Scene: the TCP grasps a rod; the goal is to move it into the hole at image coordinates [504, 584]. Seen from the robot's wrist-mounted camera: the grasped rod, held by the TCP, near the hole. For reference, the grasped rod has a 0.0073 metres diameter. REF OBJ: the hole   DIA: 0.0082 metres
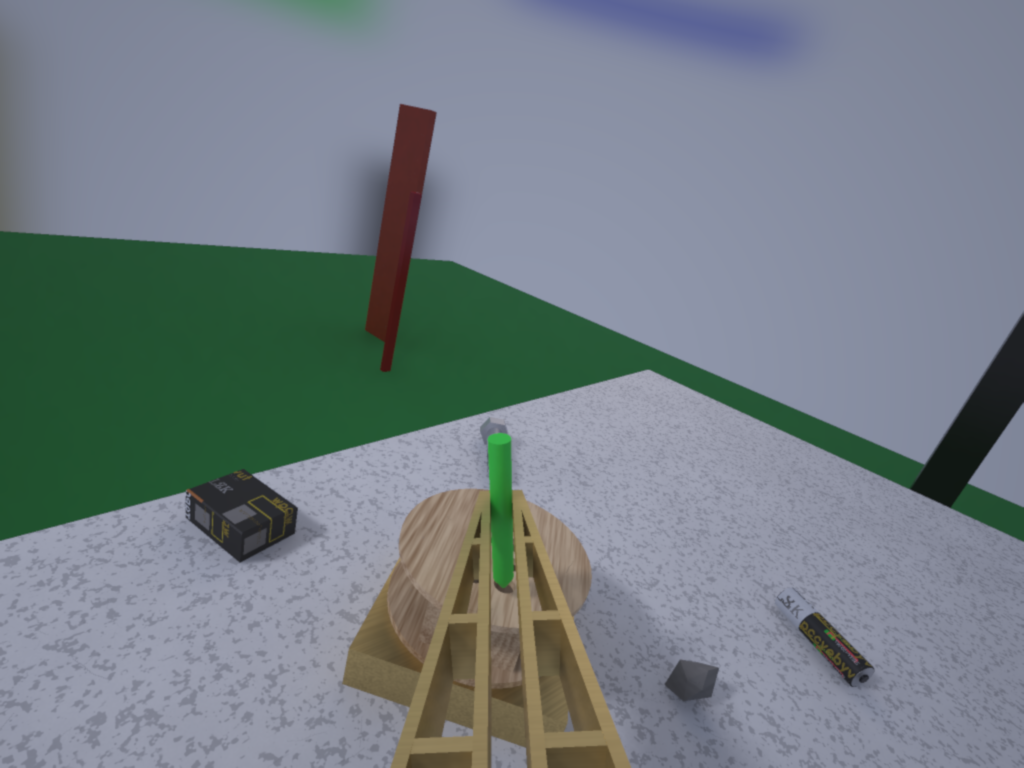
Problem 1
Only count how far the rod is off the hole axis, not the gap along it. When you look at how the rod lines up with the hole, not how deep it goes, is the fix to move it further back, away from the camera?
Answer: Yes
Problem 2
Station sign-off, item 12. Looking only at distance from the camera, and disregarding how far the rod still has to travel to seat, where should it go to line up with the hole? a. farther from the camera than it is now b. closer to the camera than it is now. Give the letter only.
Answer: a
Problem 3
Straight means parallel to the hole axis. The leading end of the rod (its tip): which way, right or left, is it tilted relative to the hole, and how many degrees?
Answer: Right, 15°
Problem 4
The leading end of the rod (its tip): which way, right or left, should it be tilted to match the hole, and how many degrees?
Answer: Left, 15°
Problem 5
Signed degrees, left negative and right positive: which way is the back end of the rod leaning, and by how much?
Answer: -15°
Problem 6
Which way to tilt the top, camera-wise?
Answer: Away from the camera.
